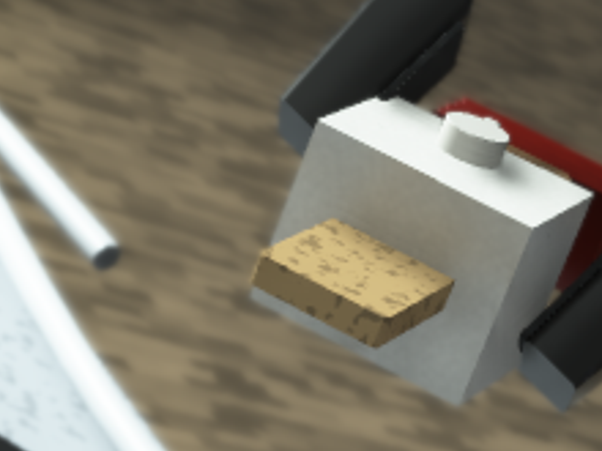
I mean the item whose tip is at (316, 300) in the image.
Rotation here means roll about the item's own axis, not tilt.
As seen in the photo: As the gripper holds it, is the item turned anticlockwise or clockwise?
Anticlockwise
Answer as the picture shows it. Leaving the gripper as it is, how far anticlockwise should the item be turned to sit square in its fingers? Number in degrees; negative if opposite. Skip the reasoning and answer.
-18
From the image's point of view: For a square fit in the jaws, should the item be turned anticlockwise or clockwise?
Clockwise
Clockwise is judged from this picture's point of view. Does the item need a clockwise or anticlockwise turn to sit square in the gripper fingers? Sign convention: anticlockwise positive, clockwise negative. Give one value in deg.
-18
